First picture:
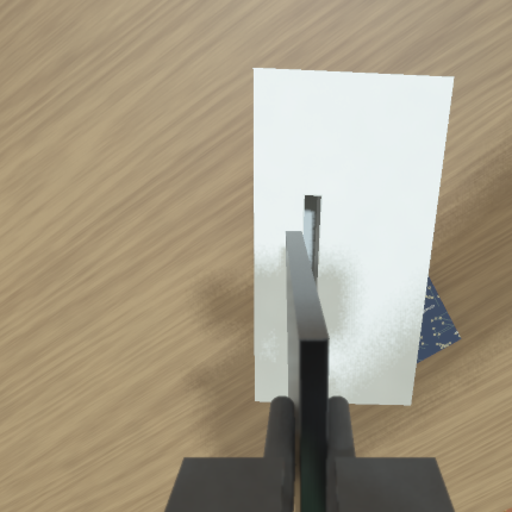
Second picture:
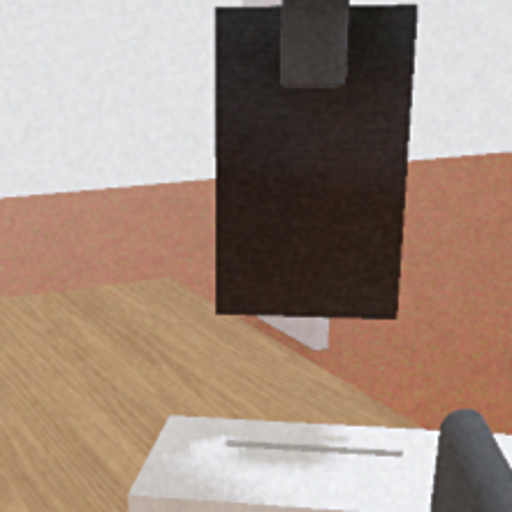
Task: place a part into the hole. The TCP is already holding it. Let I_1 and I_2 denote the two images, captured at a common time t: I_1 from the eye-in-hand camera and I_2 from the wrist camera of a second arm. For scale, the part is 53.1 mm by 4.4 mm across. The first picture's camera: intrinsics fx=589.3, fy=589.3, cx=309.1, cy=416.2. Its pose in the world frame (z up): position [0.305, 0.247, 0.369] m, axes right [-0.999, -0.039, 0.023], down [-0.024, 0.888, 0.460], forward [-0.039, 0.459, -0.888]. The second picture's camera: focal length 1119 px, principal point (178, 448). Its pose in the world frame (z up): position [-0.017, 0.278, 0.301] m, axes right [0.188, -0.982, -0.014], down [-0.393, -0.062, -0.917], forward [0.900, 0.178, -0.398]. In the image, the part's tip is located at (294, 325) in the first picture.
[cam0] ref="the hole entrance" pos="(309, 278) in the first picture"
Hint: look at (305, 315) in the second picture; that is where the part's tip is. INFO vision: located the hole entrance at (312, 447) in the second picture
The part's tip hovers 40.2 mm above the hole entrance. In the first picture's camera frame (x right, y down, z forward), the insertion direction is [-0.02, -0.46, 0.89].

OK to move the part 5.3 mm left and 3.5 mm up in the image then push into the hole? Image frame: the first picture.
No. That move goes the wrong way. Twist the part 2.2 deg clockwise, as seen from its back end. Shift the part 5.3 mm right and 3.5 mm up in the image. Then slide it straight in.
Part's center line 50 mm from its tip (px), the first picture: (303, 400)
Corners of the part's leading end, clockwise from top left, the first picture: (285, 230), (301, 230), (302, 407), (288, 407)
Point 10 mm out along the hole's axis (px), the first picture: (310, 285)
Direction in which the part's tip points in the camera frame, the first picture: [-0.06, -0.46, 0.89]
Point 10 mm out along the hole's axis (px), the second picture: (313, 417)
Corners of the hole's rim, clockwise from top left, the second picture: (225, 438), (402, 449), (402, 456), (223, 445)
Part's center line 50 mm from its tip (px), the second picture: (311, 142)
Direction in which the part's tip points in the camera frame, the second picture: [0.02, 0.90, 0.43]
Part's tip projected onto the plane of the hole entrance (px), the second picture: (301, 440)
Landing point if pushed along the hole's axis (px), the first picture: (294, 288)
